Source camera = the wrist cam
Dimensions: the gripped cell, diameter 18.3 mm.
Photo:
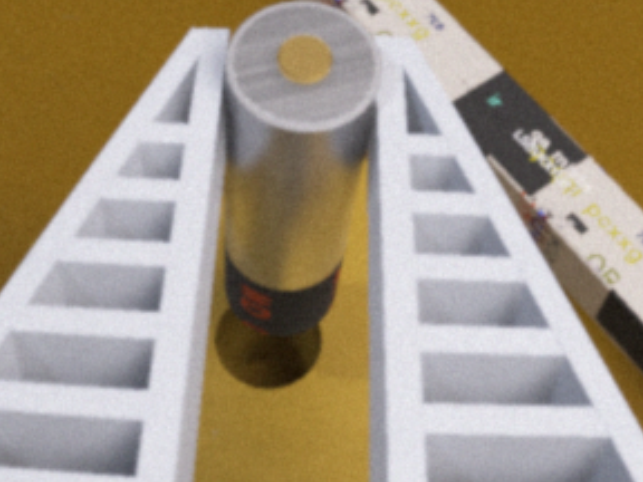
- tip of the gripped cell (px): [280, 285]
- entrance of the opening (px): [268, 339]
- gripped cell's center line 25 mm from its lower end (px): [287, 216]
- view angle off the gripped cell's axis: 23°
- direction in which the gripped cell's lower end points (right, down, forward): [-0.05, 0.48, 0.88]
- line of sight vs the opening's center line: 24°
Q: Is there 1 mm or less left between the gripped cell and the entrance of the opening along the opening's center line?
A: no
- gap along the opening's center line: 18 mm
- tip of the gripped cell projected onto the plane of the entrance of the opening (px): [279, 330]
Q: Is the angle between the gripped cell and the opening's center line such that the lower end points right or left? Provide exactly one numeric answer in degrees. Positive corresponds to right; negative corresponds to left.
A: -2
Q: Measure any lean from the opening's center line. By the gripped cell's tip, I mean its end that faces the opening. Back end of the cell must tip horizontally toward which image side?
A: Left
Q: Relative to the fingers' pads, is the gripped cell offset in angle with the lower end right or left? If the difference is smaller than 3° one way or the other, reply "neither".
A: neither
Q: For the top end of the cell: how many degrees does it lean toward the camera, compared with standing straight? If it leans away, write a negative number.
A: +3°
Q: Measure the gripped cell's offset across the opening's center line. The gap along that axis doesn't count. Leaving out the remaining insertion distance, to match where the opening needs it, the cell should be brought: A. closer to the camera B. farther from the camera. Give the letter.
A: A
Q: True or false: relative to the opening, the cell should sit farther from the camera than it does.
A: False
